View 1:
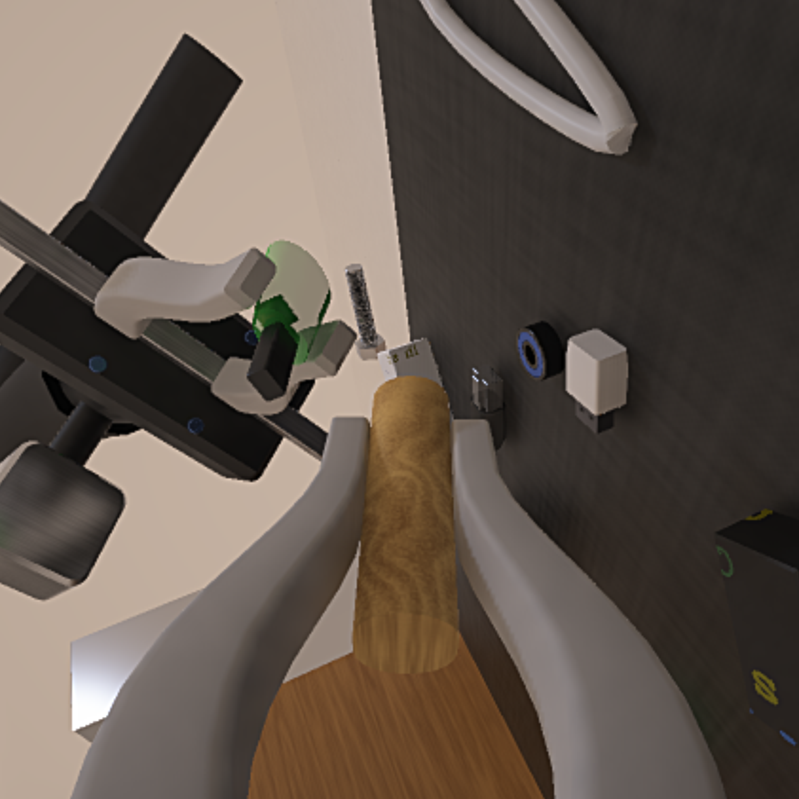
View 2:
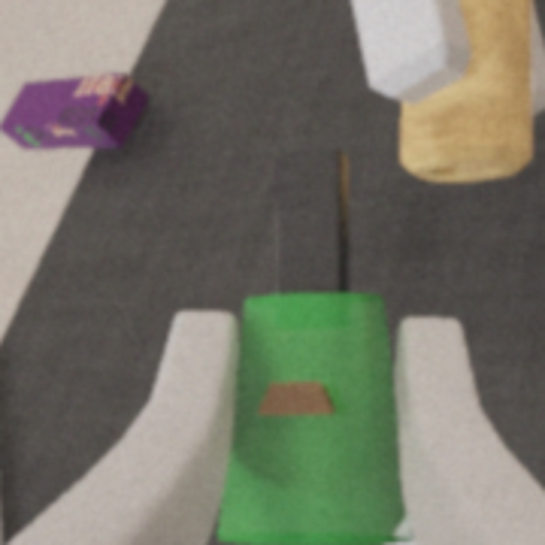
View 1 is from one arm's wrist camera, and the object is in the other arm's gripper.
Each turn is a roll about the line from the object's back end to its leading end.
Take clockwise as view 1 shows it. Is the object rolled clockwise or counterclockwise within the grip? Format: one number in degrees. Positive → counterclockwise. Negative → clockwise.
-16
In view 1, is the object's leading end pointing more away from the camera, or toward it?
Toward
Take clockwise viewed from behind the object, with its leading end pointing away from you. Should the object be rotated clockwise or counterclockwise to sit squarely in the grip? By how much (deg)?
16° clockwise
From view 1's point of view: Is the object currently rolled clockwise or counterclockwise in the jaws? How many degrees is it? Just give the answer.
16° clockwise
